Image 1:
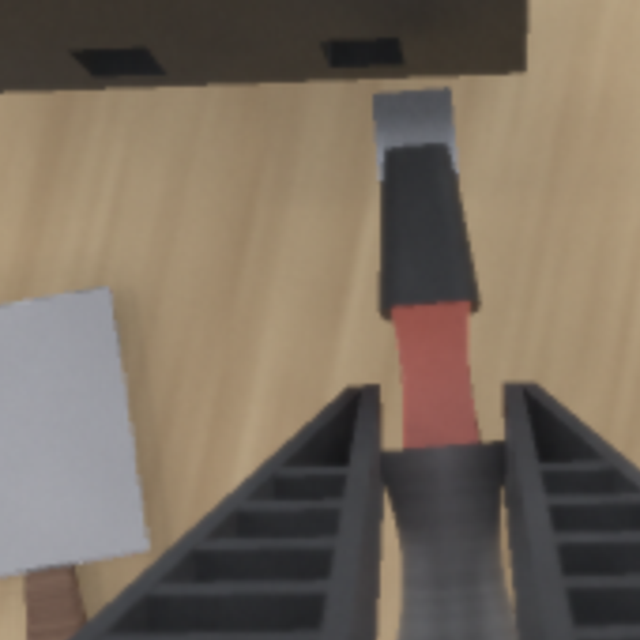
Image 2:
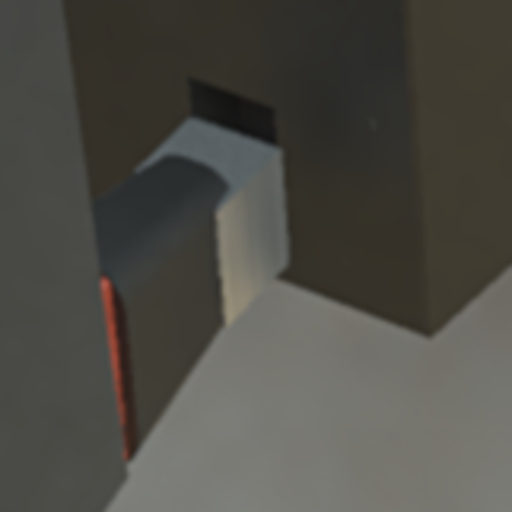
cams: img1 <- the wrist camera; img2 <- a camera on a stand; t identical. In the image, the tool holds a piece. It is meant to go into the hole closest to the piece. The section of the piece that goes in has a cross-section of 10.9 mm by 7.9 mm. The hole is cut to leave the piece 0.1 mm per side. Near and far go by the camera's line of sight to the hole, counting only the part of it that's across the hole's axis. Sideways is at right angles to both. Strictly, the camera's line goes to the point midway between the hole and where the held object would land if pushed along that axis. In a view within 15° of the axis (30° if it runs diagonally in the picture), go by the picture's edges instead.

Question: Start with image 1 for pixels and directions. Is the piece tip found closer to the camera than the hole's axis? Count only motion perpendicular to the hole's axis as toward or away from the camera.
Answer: Yes
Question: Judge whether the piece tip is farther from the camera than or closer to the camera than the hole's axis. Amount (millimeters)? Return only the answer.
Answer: Closer, 2 mm
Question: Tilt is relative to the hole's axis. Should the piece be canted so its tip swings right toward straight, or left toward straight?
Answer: Right
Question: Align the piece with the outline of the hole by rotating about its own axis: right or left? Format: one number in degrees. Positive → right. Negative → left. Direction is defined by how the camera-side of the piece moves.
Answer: -2
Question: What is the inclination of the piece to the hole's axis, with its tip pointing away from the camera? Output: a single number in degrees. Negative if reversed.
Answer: -2
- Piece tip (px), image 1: [412, 100]
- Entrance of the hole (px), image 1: [363, 53]
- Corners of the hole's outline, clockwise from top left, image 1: [318, 40], [398, 37], [405, 65], [329, 68]
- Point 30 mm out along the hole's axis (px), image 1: [369, 339]
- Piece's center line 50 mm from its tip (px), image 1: [454, 595]
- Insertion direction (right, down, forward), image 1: [-0.03, -0.99, 0.16]
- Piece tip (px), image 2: [242, 188]
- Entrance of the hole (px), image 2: [235, 151]
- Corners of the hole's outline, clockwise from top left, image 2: [187, 75], [274, 107], [283, 226], [198, 193]
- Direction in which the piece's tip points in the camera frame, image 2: [0.48, -0.54, 0.69]
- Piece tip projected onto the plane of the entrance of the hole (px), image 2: [288, 150]
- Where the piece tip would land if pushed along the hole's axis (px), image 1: [410, 46]
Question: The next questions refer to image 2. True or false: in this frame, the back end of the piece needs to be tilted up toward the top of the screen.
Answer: True
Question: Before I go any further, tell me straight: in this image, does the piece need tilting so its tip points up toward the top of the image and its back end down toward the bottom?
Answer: No
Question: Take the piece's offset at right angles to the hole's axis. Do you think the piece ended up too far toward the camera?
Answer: Yes
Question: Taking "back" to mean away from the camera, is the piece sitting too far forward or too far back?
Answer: too far forward
